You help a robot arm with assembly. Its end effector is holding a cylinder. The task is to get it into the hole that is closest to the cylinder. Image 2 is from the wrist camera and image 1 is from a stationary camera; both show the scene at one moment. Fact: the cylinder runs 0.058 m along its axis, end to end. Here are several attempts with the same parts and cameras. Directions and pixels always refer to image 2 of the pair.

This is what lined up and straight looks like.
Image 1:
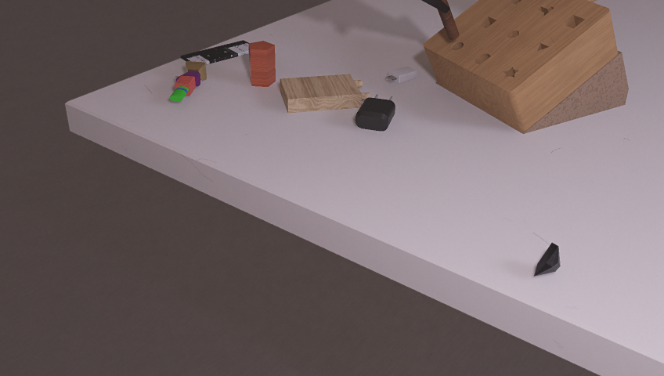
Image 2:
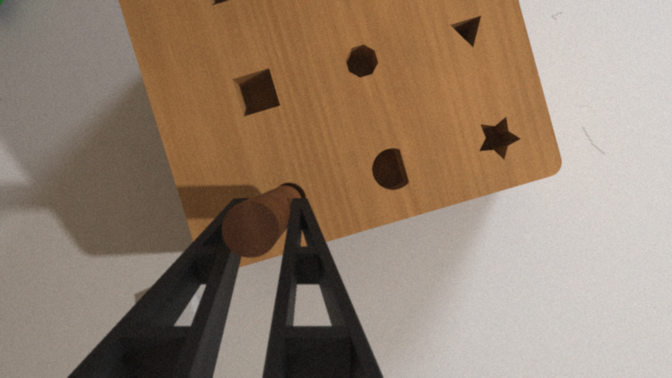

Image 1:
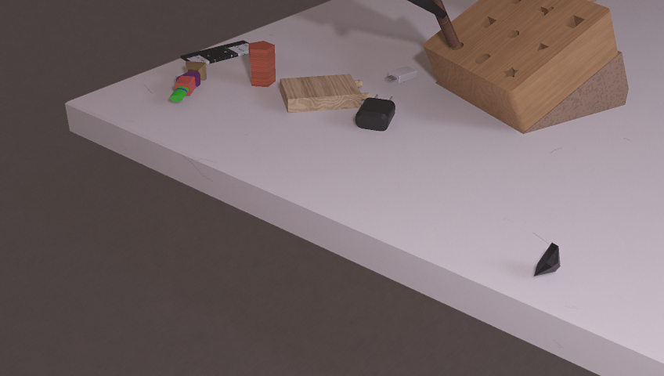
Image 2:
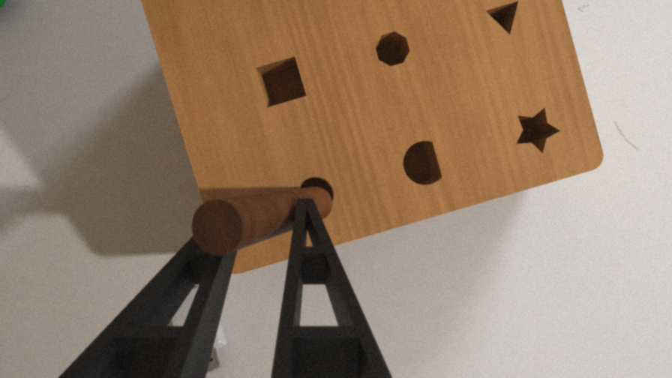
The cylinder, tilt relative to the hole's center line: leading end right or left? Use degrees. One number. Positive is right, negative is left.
15
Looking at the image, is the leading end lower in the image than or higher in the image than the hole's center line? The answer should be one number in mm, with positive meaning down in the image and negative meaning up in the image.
2.2
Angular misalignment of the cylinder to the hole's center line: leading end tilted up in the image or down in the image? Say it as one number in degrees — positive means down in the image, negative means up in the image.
0
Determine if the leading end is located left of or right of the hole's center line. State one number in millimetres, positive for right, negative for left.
0.4
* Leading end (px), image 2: (315, 203)
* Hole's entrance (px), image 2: (314, 195)
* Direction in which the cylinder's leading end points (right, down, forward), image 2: [0.26, -0.04, 0.97]

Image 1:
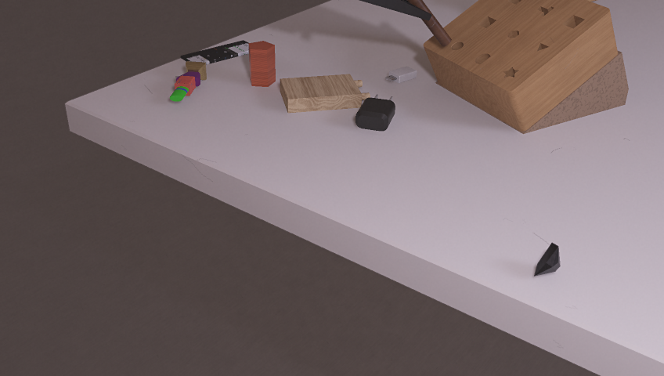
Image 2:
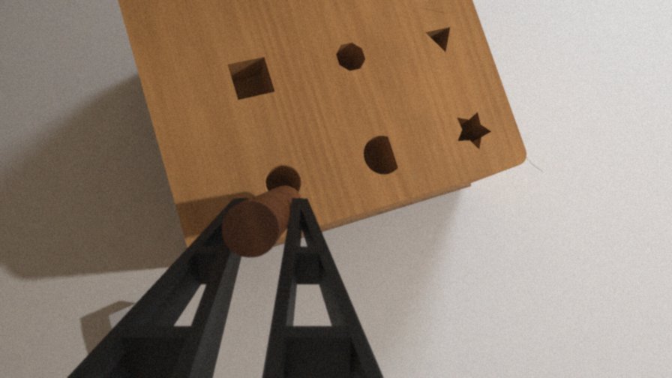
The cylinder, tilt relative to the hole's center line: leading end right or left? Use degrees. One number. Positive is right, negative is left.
12
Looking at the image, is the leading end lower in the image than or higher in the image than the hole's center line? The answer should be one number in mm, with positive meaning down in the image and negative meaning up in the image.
7.3
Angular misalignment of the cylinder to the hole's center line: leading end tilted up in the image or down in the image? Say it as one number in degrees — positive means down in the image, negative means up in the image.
-13
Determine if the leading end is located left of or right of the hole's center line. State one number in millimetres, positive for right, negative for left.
-0.2
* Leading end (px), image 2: (284, 202)
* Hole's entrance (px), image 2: (283, 182)
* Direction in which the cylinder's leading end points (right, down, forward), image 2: [0.00, -0.05, 1.00]

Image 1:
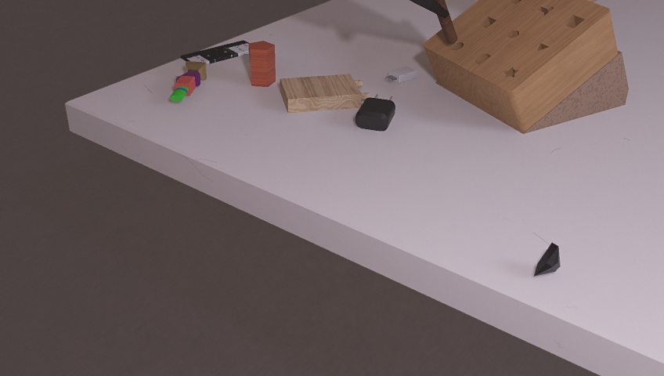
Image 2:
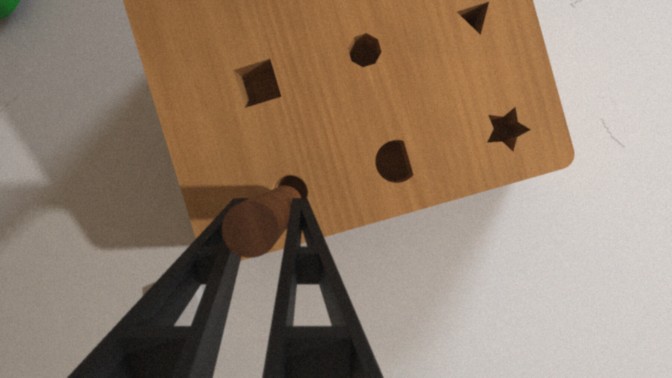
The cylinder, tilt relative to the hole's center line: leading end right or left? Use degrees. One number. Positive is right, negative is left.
-3
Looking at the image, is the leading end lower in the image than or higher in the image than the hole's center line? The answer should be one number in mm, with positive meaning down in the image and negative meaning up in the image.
2.3
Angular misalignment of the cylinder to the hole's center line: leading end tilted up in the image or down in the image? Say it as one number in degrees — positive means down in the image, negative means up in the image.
0
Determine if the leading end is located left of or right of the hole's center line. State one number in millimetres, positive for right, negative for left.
-0.3
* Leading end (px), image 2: (284, 202)
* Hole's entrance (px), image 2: (289, 192)
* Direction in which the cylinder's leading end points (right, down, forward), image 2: [0.00, -0.05, 1.00]

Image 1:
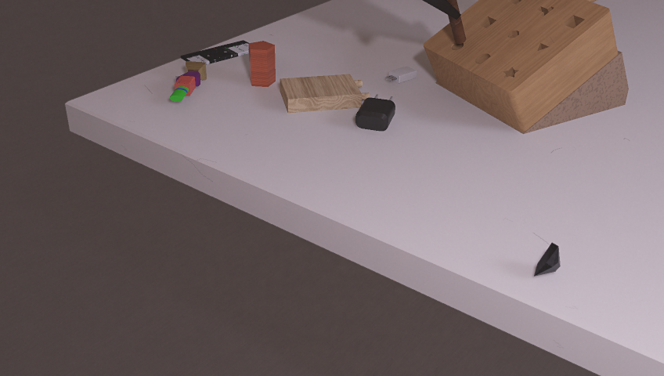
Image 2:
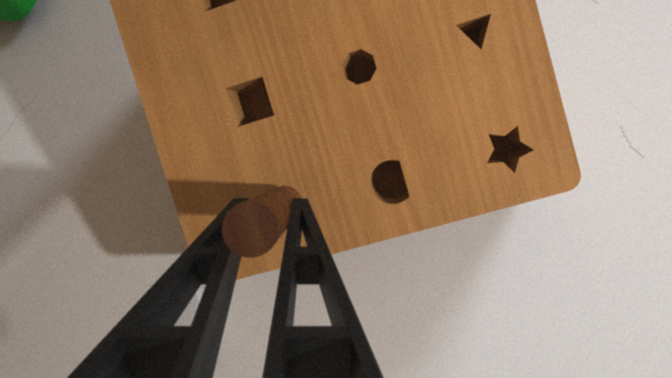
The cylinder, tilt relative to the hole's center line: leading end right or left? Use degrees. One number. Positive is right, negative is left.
-7
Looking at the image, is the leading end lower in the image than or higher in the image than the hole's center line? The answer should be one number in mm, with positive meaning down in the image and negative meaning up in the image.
-3.8
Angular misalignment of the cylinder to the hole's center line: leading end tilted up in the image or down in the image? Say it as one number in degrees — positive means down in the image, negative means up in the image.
3
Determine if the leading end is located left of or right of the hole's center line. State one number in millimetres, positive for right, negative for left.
1.6
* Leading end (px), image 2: (284, 202)
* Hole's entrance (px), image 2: (283, 212)
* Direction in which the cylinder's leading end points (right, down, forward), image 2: [0.00, -0.05, 1.00]

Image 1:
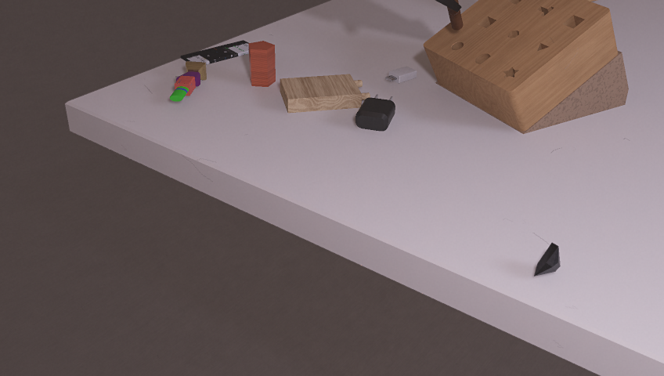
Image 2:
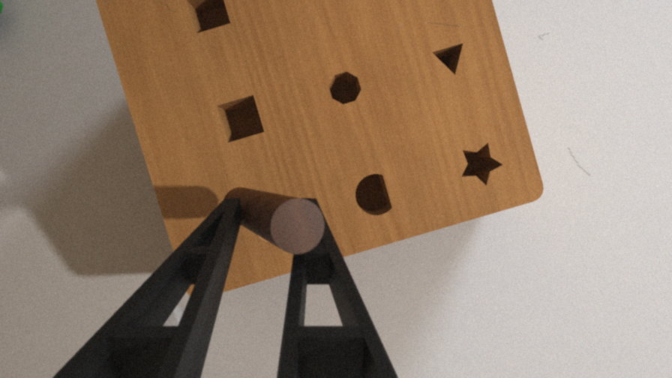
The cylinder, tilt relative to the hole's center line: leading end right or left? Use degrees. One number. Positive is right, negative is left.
-21
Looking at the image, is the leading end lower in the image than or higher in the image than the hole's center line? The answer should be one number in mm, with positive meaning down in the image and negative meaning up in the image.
-7.4
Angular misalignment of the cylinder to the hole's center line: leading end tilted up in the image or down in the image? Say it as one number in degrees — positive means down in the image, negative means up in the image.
0
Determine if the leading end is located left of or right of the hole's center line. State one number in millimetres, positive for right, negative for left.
-7.3
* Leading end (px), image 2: (240, 204)
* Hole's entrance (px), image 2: (272, 225)
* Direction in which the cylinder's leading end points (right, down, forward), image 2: [-0.35, -0.04, 0.94]
